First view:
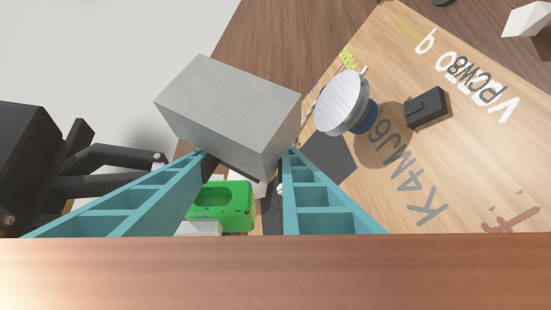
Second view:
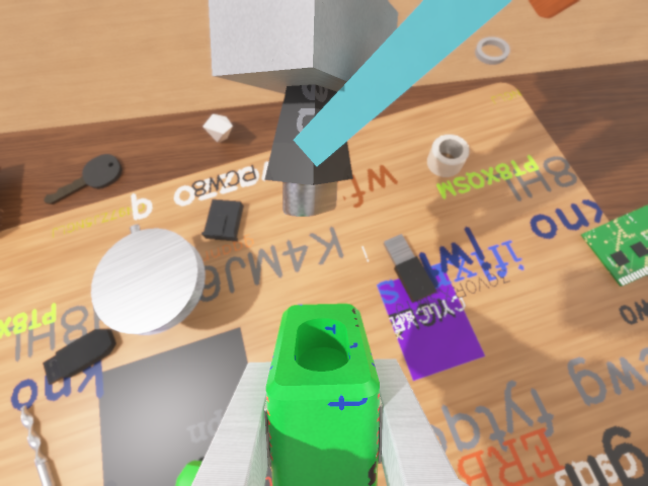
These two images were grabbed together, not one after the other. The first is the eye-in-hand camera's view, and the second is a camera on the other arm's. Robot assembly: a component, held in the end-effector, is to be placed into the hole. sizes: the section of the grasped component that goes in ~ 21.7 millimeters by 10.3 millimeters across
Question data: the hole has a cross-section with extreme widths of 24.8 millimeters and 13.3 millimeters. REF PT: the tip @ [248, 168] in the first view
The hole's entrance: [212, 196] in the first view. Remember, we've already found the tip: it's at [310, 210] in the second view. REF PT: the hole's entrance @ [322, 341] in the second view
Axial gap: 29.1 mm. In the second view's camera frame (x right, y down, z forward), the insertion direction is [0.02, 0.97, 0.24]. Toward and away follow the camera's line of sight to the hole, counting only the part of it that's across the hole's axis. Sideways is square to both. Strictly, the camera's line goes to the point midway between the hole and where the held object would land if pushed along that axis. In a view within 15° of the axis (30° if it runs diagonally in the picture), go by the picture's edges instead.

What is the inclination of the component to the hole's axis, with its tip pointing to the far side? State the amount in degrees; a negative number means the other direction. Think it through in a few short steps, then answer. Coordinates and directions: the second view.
If it were straight, the component would be seen about 81° from end-on
It's seen about 79° from end-on
Its back end leans 81 - 79 = 2° to the near side, so its tip points to the far side
Final answer: +2
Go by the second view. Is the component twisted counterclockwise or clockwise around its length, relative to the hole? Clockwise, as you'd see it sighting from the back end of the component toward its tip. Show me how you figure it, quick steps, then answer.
Across its tip, its midline runs from [297, 208] to [324, 212]
Matched to the hole, that would run from [294, 210] to [326, 211]
So it's rolled about 31° clockwise
Final answer: clockwise
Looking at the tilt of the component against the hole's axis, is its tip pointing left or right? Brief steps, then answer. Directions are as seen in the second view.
Tip at [310, 210]
50 mm back along its center line: [316, 22]
If it were straight, that would be at [305, 24]
The difference has a component of 10.7 px right
At about 3.78 px/mm, that's 10.7 / 3.78 = 2.8 mm
Its back end leans asin(2.8 / 50) = 3° that way, so its tip points left
Final answer: left
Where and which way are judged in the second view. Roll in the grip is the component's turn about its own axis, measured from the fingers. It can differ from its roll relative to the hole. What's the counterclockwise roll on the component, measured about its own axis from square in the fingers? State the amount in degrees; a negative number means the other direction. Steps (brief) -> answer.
Across its tip, its midline runs from [297, 208] to [324, 212]
Square in the fingers, that would run from [294, 210] to [326, 211]
So it's rolled about 31° clockwise
Final answer: -31
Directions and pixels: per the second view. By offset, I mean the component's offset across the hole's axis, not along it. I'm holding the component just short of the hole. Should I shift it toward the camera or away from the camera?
I should shift it toward the camera.
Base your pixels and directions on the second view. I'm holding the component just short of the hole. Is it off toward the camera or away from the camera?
It's off away from the camera.
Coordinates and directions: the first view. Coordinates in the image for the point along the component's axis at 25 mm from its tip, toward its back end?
[241, 144]
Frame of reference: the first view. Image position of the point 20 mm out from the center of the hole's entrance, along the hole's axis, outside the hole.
[204, 181]
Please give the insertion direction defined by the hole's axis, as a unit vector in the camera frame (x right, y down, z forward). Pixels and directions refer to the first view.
[0.02, 0.54, 0.84]
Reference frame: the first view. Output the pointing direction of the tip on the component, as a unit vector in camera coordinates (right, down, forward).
[0.06, 0.49, 0.87]
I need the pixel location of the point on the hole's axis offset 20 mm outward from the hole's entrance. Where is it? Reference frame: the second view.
[320, 265]
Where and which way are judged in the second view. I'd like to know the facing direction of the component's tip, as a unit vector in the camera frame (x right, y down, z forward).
[-0.04, 0.96, 0.28]
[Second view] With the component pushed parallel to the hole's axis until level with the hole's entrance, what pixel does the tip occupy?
[313, 299]
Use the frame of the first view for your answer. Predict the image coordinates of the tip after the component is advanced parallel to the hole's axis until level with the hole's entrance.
[253, 192]
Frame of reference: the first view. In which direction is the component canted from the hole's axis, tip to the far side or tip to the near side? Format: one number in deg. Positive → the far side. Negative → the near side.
+2
